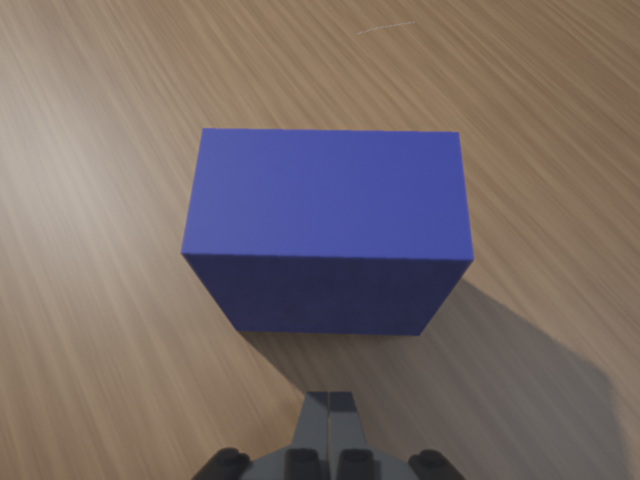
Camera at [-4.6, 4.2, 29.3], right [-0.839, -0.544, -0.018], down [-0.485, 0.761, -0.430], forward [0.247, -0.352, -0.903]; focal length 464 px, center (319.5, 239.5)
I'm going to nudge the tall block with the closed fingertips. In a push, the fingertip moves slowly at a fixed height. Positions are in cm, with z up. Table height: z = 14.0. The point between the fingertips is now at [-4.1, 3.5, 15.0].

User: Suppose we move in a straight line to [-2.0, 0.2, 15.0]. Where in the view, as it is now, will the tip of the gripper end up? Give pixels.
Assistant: [328, 297]

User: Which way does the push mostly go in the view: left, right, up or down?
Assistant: up

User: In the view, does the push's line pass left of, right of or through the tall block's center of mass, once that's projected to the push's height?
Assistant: Through it

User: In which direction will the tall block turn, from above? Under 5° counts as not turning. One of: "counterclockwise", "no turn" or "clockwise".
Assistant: no turn
